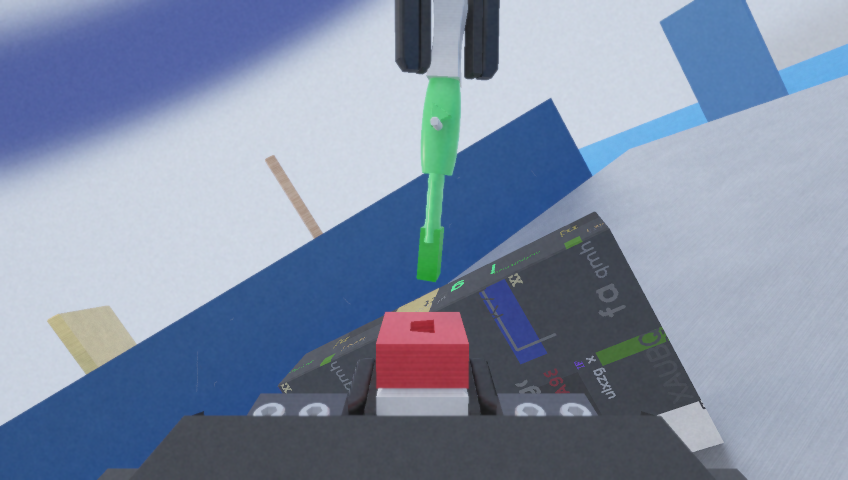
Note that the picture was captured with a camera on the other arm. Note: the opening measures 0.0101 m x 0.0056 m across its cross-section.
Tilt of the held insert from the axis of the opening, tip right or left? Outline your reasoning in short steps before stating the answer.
Tip at (428, 277)
50 mm back along its center line: (447, 53)
If it were straight, that would be at (428, 52)
The difference has a component of 18.5 px right
At about 4.58 px/mm, that's 18.5 / 4.58 = 4.0 mm
Its rear end leans asin(4.0 / 50) = 5° that way, so its tip points left
Final answer: left
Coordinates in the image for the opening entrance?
(422, 326)
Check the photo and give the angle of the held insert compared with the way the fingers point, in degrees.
5 degrees
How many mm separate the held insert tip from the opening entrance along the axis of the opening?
11.7 mm
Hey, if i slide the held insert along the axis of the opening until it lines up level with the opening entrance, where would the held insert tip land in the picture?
(428, 326)
